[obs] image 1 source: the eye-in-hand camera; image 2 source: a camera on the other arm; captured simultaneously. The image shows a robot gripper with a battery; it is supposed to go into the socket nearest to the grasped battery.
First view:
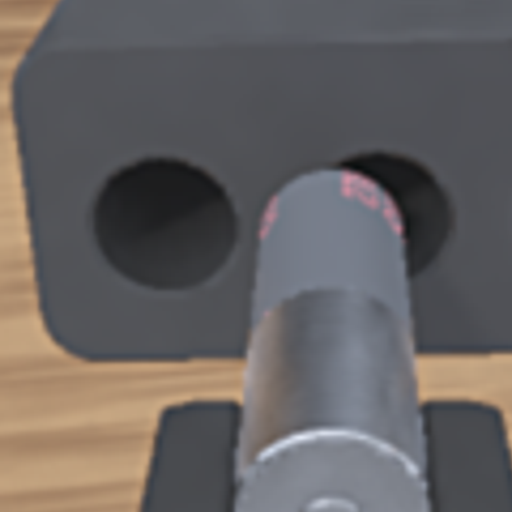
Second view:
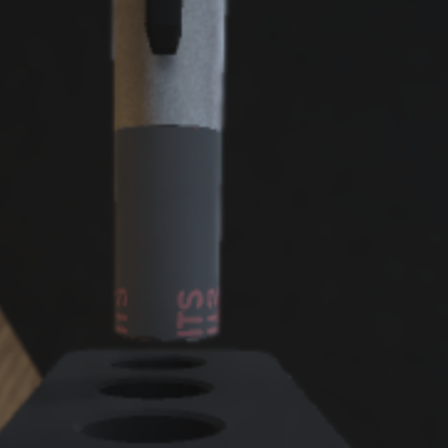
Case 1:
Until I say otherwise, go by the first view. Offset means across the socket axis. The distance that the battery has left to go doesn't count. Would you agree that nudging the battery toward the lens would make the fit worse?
Yes
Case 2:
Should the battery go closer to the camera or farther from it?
Farther
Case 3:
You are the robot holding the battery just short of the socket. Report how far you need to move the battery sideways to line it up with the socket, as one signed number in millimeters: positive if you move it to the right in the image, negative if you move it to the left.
+4.9 mm
